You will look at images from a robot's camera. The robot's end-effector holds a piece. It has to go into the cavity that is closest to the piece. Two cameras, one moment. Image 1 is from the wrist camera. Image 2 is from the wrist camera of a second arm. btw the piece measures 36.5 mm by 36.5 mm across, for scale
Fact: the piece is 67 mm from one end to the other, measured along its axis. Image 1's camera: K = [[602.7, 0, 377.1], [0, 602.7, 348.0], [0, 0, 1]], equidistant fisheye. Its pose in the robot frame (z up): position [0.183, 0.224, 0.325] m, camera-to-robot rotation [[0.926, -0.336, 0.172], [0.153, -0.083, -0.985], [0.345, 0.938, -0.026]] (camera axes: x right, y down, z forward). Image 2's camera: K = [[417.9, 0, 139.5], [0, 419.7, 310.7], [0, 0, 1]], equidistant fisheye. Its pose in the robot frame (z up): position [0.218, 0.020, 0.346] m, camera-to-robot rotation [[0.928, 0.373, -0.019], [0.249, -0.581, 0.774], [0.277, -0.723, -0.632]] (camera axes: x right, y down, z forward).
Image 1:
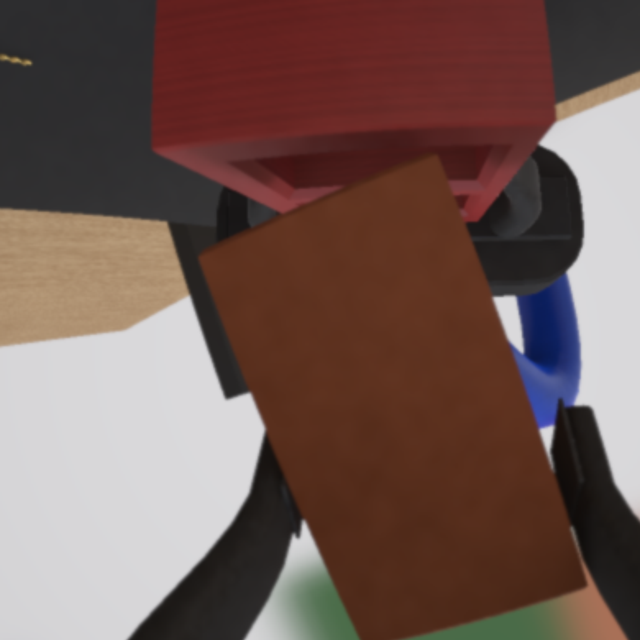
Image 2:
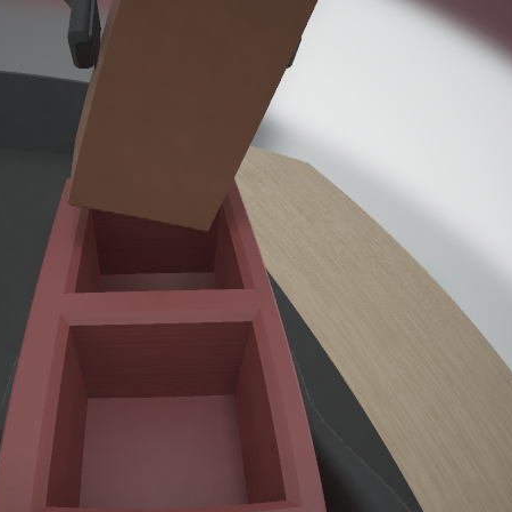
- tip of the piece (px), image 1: (338, 211)
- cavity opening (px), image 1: (378, 175)
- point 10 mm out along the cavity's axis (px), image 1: (380, 228)
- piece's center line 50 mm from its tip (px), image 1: (444, 487)
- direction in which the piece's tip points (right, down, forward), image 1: [-0.36, -0.93, -0.07]
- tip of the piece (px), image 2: (135, 182)
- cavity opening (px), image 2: (157, 233)
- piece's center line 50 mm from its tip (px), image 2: (195, 11)
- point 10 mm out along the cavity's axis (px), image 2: (156, 201)
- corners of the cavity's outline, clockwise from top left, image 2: (89, 196), (221, 193), (245, 283), (73, 287)
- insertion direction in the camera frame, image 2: [0.04, 0.69, 0.73]
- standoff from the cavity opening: 8 mm
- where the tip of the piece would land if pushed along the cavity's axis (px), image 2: (136, 206)
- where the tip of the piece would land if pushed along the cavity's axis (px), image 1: (336, 163)

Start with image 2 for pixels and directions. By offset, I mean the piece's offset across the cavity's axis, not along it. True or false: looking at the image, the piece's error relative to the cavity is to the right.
False

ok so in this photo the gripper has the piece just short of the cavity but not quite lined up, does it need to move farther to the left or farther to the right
farther to the right

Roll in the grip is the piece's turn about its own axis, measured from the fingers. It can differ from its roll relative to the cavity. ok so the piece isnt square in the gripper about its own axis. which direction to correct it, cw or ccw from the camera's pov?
cw

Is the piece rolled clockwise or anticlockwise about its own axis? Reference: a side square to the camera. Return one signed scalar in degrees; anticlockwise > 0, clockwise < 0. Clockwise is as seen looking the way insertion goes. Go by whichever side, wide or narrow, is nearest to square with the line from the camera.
13

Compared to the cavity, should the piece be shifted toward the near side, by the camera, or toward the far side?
Toward the near side, 14 mm.

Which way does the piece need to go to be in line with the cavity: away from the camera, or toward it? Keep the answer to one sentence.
It needs to go toward the camera.

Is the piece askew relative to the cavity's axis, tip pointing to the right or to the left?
left

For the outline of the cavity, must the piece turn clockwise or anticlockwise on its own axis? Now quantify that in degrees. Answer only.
clockwise, 5°

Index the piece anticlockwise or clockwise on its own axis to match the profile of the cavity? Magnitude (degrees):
clockwise, 5°

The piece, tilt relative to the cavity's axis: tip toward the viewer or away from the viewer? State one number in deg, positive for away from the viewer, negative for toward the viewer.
1

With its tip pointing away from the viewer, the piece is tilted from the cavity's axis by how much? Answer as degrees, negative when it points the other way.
1
